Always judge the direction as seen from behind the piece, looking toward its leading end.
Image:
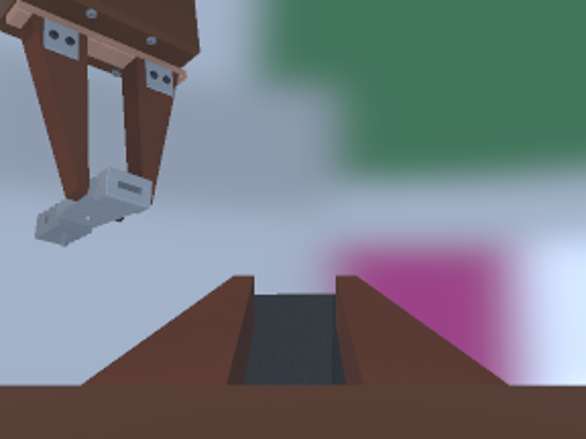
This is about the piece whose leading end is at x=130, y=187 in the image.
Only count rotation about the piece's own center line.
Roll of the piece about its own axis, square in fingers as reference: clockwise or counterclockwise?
counterclockwise
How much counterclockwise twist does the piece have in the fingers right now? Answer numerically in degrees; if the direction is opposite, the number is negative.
4
